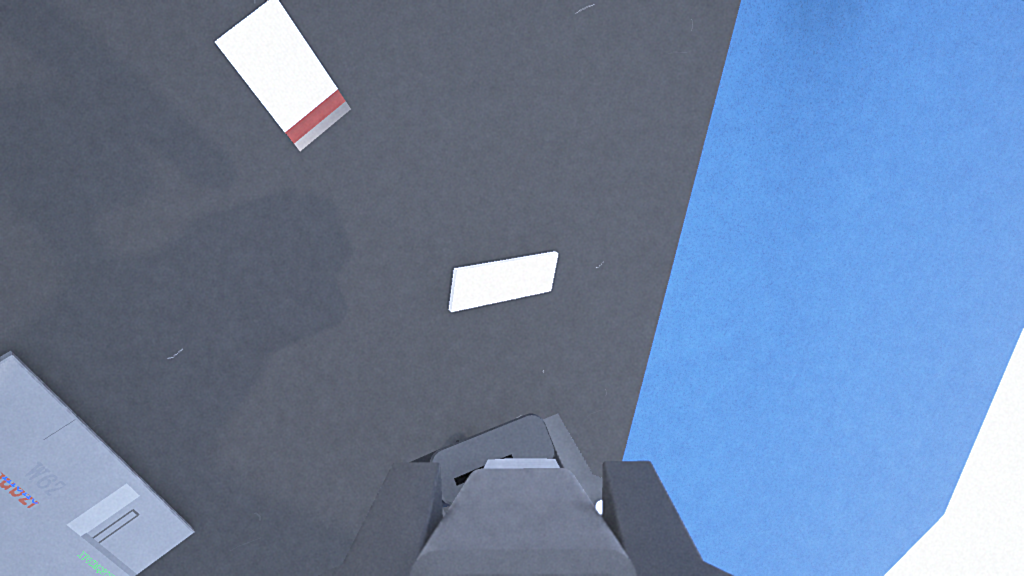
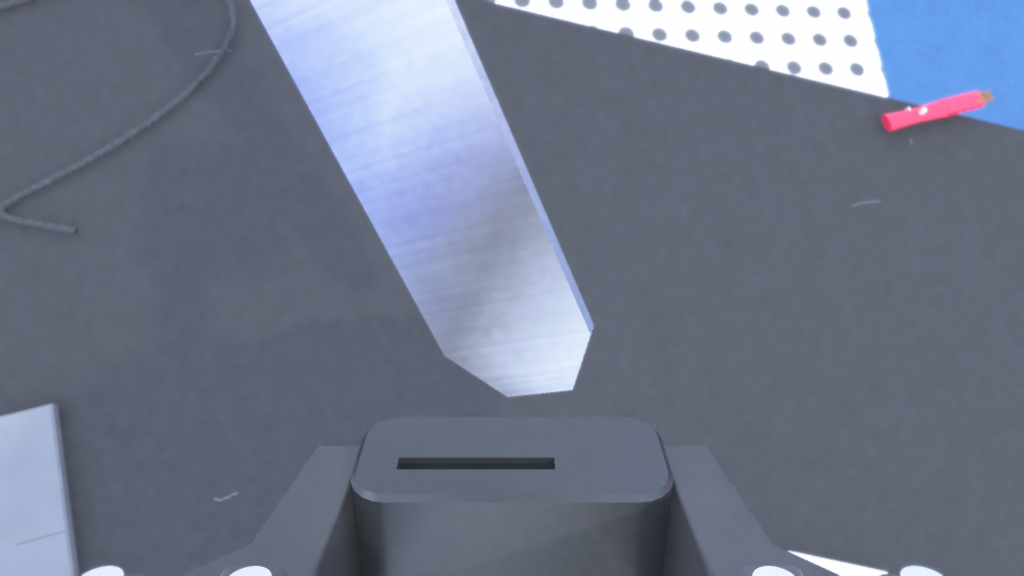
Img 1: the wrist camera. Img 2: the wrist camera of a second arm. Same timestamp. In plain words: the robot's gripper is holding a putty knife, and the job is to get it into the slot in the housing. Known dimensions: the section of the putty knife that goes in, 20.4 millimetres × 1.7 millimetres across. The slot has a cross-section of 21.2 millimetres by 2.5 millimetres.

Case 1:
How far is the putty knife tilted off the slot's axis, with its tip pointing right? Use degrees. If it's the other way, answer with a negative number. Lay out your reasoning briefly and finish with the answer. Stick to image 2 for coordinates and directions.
Tip at (540, 391)
30 mm back along its center line: (438, 183)
If it were straight, that would be at (544, 159)
The difference has a component of 106.4 px left
At about 9.13 px/mm, that's 106.4 / 9.13 = 11.7 mm
Its rear end leans asin(11.7 / 30) = 23° that way, so its tip points right
Answer: 23
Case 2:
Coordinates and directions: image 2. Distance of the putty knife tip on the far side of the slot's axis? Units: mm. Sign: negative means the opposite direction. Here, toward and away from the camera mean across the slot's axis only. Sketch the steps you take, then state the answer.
Image 2: tip at (540, 391), slot at (476, 463)
Image 1: tip at (521, 459), slot at (484, 469)
Let g be the gap along the axis, d the offset away from image 2's camera, and s the offset to the right in image 2
s ≈ 8.4 mm
In image 2 it looks 8.6 mm out along the axis: 0.78 g + 0.62 d - 0.03 s = 8.6
In image 1 it looks 0.1 mm across the axis (down is positive): -0.99 d - 0.13 s = 0.1
Solving: g = 12.3 mm, d = -1.2 mm
Answer: -1.2
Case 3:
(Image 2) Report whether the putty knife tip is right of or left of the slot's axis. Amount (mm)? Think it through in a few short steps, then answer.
Tip at (540, 391), slot at (476, 463)
Gap along the axis ≈ 12.3 mm
Pushed straight in, it lands at (538, 469)
Its miss has a component of 62.5 px right
Scale that way ≈ 7.44 px/mm
Offset = 62.5 / 7.44 = 8.4 mm
Answer: Right, 8.4 mm
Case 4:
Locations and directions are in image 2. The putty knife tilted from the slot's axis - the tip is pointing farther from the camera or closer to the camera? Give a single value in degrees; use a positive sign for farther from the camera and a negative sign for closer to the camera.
2
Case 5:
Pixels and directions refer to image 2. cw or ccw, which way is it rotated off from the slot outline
cw
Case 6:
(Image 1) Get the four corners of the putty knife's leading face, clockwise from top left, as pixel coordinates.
(506, 458), (536, 458), (536, 461), (506, 461)
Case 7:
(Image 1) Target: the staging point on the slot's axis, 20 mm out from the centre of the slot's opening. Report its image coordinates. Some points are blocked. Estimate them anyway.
(504, 464)
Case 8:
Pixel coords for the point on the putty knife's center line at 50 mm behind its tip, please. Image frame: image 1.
(521, 477)
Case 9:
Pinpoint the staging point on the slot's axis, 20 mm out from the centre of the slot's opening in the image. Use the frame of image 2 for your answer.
(472, 333)
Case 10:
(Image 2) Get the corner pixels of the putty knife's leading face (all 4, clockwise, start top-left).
(509, 392), (574, 385), (572, 389), (507, 396)
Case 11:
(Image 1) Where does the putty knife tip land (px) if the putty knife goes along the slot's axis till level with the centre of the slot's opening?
(508, 463)
